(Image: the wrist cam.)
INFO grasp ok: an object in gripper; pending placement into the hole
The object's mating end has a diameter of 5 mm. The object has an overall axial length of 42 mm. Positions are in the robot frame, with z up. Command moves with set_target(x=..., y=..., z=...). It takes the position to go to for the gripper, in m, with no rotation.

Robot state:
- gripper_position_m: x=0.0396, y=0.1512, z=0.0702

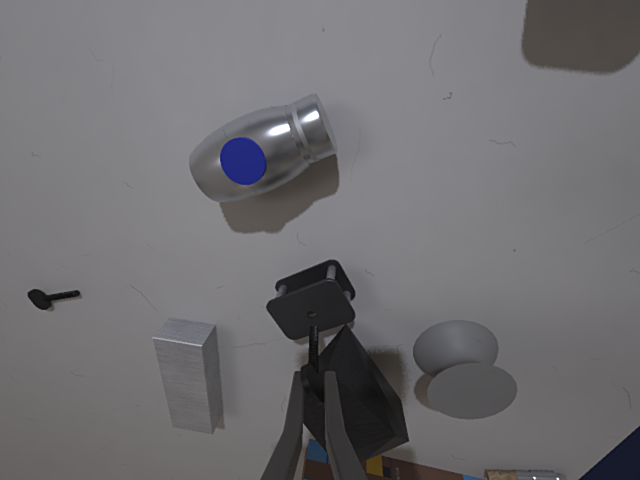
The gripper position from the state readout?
x=0.0396, y=0.1512, z=0.0702

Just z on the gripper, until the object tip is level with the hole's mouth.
set_target(x=0.0396, y=0.1512, z=0.0590)
